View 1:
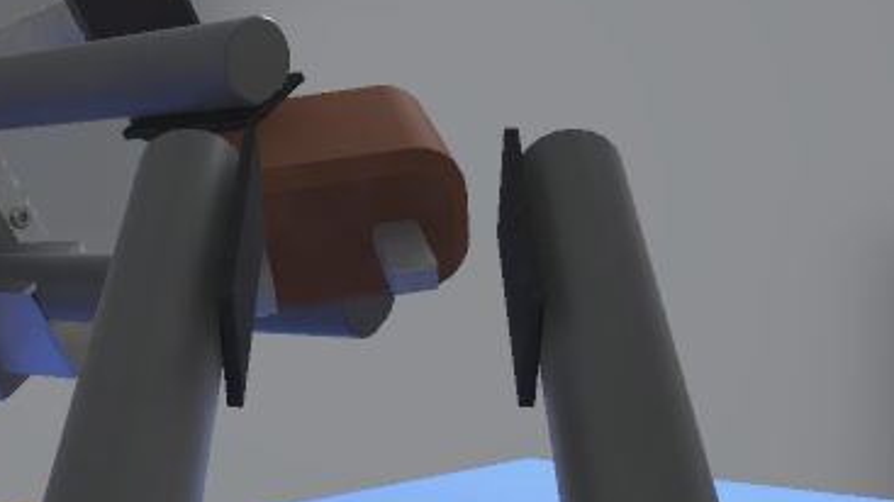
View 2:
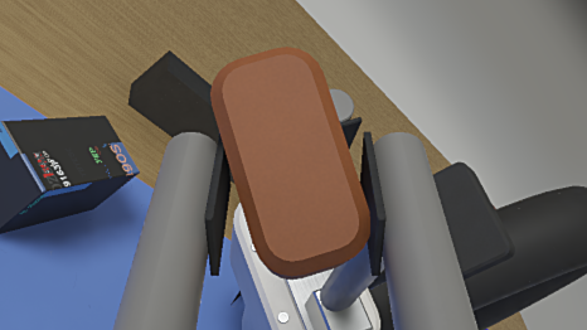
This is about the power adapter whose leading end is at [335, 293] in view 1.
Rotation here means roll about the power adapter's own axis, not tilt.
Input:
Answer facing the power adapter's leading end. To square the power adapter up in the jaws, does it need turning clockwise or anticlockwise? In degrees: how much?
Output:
17 deg anticlockwise
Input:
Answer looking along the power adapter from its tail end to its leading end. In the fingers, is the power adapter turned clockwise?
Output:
no
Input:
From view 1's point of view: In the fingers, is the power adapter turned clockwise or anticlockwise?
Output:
clockwise
